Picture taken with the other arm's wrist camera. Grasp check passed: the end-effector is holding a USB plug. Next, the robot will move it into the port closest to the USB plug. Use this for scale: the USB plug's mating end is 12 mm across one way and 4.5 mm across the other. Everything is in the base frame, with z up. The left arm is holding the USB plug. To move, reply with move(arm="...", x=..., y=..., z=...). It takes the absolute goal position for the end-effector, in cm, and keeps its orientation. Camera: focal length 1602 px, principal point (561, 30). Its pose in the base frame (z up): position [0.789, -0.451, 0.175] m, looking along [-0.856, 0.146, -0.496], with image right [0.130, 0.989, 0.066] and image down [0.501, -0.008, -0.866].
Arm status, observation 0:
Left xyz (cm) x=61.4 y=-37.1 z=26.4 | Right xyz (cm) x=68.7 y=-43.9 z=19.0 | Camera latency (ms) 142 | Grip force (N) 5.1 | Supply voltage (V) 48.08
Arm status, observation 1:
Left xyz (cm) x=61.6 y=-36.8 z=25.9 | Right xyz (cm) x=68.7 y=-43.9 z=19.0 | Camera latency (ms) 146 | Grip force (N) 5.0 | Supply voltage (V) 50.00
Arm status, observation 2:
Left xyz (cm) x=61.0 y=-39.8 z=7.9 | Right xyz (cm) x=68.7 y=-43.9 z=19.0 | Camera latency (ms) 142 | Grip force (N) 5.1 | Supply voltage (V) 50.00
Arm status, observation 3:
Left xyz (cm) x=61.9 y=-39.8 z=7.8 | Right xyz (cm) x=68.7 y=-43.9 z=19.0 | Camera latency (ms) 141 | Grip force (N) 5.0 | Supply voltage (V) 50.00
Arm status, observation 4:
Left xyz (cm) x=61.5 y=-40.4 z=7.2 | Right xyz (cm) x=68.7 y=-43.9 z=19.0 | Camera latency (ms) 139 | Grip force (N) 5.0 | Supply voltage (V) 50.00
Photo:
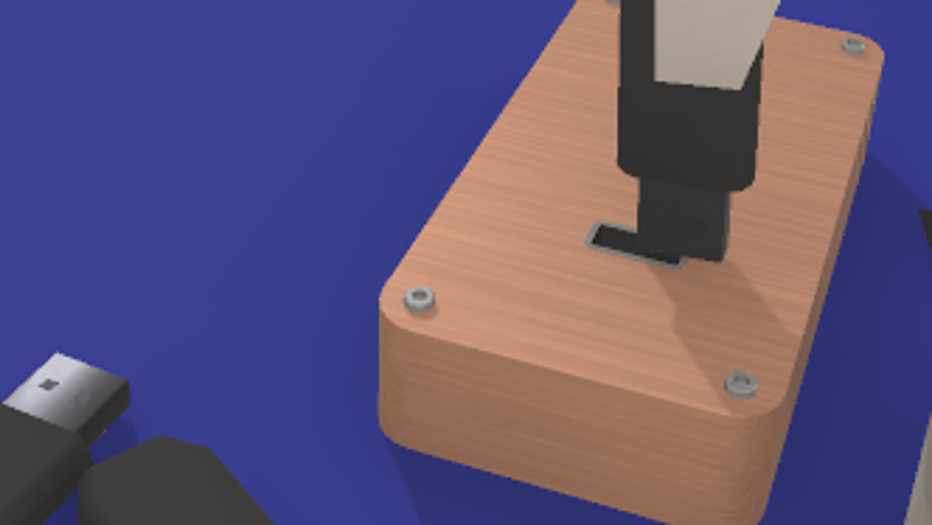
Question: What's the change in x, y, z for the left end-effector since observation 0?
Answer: x=0.1 y=-3.3 z=-19.2
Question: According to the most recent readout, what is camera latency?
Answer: 139 ms
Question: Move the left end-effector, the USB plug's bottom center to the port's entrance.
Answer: move(arm="left", x=61.3, y=-41.0, z=7.1)
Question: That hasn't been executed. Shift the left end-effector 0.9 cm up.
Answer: move(arm="left", x=61.5, y=-40.4, z=8.1)
